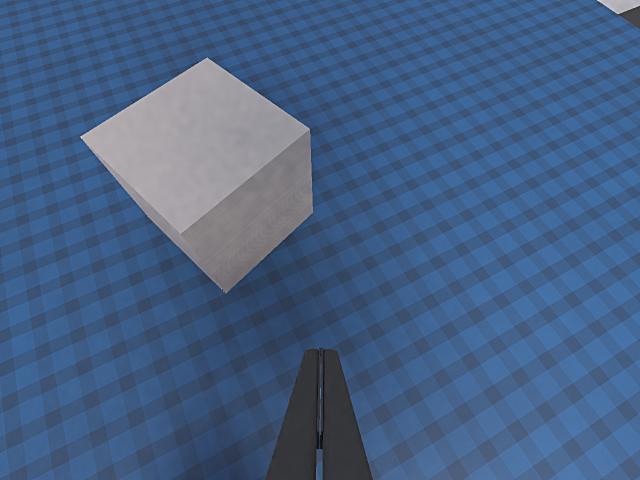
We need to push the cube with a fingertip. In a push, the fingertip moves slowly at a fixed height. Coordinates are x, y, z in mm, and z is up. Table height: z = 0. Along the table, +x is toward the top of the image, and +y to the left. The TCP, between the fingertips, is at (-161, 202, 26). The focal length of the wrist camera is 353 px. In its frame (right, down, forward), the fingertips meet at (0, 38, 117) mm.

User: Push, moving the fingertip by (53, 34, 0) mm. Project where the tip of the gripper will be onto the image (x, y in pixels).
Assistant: (236, 216)

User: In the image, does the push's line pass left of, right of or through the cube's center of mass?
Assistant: Through it

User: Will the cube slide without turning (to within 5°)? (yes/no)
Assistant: yes
